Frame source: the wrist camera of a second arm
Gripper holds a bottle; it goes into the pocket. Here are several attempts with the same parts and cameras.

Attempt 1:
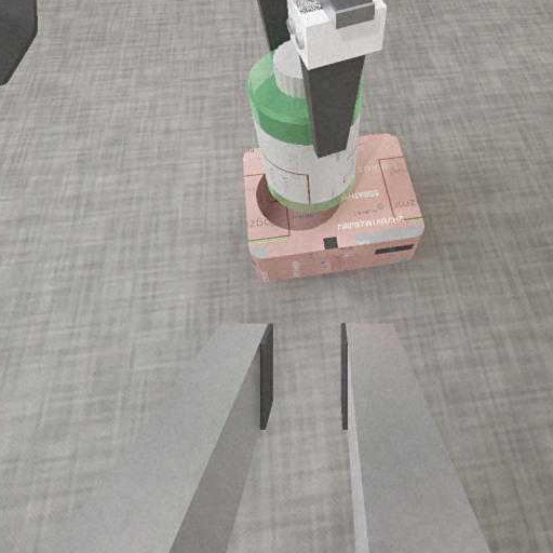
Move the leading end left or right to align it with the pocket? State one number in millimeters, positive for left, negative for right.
8.1
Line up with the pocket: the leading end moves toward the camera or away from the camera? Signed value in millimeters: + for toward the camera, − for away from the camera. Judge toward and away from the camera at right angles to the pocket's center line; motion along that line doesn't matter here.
2.1
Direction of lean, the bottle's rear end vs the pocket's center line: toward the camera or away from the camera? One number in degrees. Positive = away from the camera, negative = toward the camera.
1

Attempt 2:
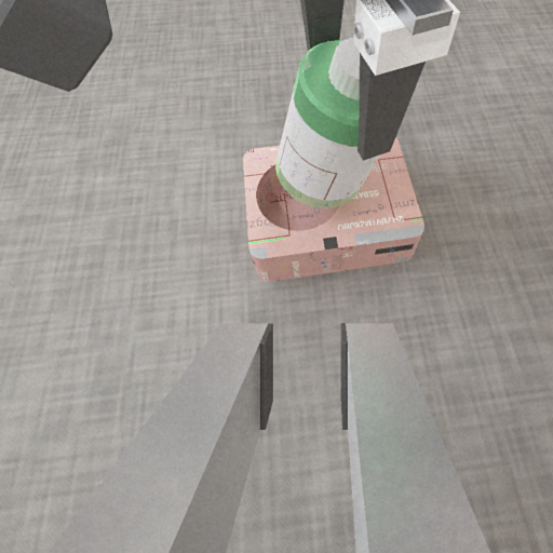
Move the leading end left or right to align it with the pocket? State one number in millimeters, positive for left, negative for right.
13.3
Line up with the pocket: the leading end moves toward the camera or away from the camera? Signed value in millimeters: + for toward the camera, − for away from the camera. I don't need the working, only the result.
3.8
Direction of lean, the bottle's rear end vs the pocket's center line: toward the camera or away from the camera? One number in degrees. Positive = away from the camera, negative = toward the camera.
-2
